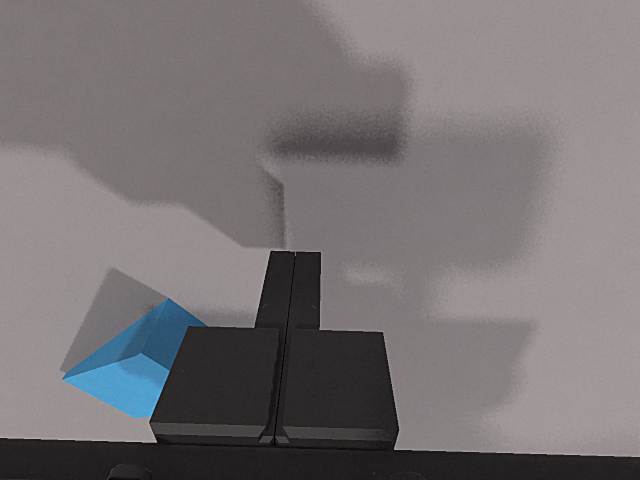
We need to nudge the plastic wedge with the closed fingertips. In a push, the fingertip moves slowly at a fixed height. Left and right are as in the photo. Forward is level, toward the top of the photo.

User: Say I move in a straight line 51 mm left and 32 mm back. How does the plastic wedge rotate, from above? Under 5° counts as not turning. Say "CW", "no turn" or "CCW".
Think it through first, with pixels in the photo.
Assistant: The push goes from [296, 282] to [128, 361].
In the photo, it goes mostly left.
The center of mass is at [156, 371]. Projected to the push's height, it's at [147, 392].
The push's line passes above the center of mass.
Pushing left, above the center of mass, turns it counterclockwise.
Answer: CCW
